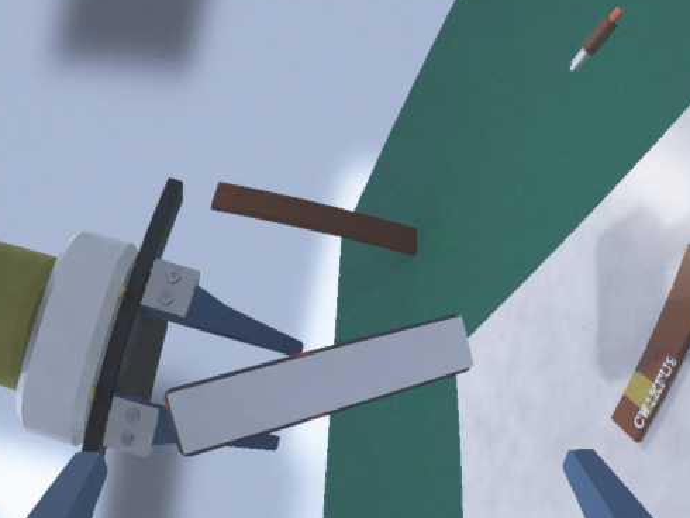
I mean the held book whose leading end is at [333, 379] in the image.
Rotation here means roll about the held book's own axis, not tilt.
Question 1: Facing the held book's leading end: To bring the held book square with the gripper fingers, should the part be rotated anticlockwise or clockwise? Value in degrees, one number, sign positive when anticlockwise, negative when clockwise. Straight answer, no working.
-31

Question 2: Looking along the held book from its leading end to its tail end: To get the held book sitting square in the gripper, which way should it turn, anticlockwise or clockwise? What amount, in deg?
31 degrees clockwise

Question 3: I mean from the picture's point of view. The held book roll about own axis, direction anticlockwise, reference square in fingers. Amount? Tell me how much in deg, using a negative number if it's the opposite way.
31
